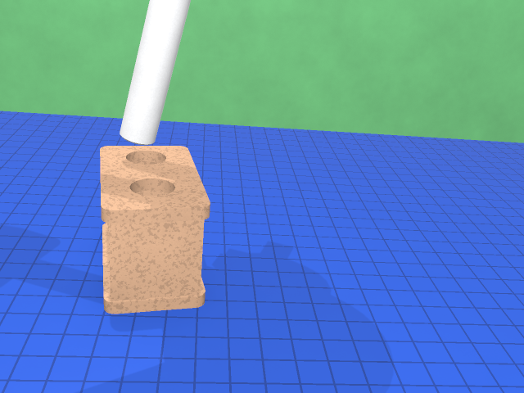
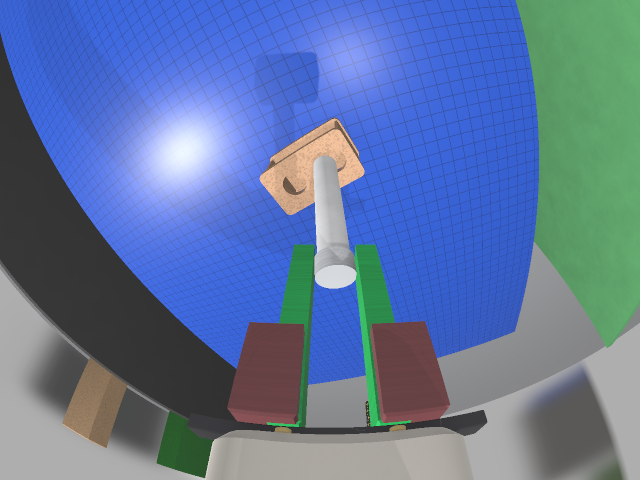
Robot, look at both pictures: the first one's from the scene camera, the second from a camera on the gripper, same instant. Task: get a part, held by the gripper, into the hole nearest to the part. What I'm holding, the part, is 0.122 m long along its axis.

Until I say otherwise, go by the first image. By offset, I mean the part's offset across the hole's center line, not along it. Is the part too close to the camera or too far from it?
Too close
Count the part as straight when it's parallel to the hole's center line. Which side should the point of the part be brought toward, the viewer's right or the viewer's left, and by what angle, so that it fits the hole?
The viewer's right, 12°
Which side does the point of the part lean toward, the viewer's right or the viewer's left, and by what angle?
The viewer's left, 12°
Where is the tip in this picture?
(137,138)
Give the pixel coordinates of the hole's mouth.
(146,157)
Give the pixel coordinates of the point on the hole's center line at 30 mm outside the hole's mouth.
(146,109)
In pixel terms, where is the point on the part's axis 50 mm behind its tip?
(156,56)
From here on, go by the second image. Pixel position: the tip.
(324,164)
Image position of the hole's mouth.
(333,161)
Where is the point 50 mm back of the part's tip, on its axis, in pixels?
(328,199)
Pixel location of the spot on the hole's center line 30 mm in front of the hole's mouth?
(334,172)
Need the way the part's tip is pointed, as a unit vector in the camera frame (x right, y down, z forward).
[-0.07, -0.76, 0.65]
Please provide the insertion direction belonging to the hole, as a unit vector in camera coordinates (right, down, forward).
[0.00, -0.61, 0.79]
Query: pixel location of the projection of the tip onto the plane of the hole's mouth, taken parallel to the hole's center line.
(324,159)
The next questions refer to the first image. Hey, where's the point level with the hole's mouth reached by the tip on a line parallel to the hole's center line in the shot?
(137,161)
